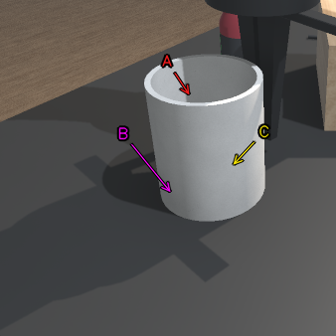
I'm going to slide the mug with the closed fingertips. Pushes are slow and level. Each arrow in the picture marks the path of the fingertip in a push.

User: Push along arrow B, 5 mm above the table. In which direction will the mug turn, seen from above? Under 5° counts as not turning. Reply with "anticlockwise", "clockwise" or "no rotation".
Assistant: anticlockwise
